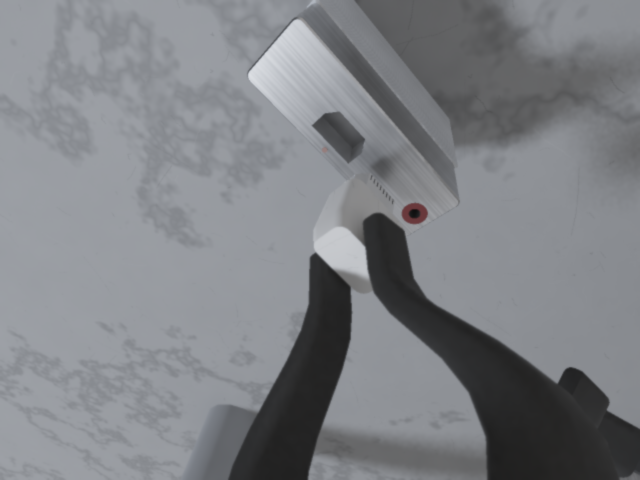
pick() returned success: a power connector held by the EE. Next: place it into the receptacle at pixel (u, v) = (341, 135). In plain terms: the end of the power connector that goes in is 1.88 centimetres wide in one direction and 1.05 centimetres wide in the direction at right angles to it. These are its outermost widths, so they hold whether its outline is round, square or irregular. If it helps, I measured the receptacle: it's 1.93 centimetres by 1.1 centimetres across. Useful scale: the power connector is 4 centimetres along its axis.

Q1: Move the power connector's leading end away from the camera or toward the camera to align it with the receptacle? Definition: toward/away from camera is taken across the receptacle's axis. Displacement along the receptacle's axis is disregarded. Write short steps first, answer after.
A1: Leading end at (371, 195), receptacle at (341, 135)
Gap along the axis ≈ 12.4 mm
Pushed straight in, it lands at (373, 178)
Its miss has a component of 34.1 px away from the camera
Scale that way ≈ 2.53 px/mm
Offset = 34.1 / 2.53 = 13.5 mm
Answer: Toward
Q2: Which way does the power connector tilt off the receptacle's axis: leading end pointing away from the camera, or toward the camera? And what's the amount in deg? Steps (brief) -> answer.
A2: If it were straight, the power connector would be seen about 31° from end-on
It's seen about 28° from end-on
Its rear end leans 31 - 28 = 3° toward the camera, so its leading end points away from the camera
Answer: 3 degrees away
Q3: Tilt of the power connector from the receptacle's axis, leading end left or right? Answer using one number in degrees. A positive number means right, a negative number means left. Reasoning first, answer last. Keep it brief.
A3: Leading end at (371, 195)
30 mm back along its center line: (357, 242)
If it were straight, that would be at (362, 248)
The difference has a component of 6.5 px left
At about 3.46 px/mm, that's 6.5 / 3.46 = 1.9 mm
Its rear end leans asin(1.9 / 30) = 4° that way, so its leading end points right
Answer: 4
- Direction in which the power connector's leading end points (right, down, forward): [0.23, -0.54, 0.81]
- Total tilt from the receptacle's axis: 5 degrees
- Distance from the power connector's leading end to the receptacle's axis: 20.1 mm
